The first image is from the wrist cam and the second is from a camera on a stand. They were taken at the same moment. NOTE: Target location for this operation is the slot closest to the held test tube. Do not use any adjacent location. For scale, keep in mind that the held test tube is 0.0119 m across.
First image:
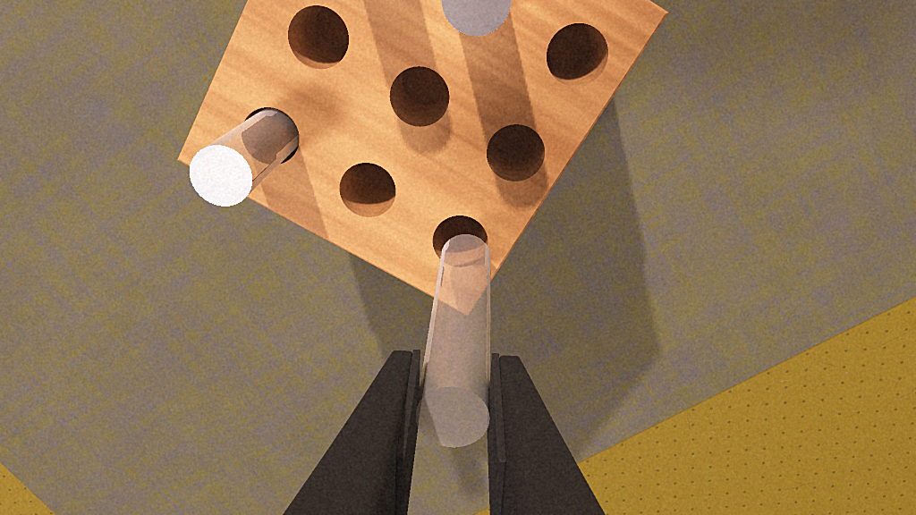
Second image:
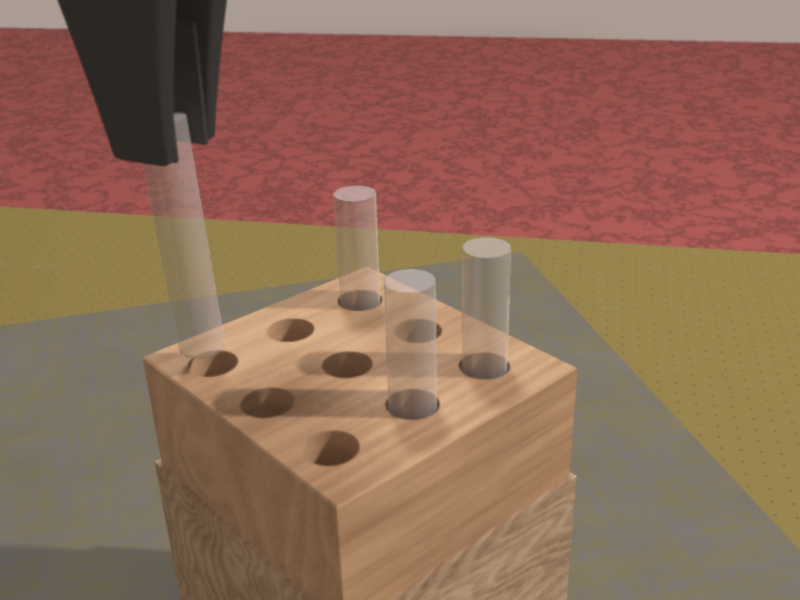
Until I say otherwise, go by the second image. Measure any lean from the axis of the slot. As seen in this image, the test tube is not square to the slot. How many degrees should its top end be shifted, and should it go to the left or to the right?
2 degrees, to the right

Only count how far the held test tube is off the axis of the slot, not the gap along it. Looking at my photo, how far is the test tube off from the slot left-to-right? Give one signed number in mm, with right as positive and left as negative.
-2.1 mm

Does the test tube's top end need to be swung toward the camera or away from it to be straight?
The top end needs to be swung toward the camera.

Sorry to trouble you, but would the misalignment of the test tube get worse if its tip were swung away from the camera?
No

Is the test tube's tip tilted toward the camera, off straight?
Yes.
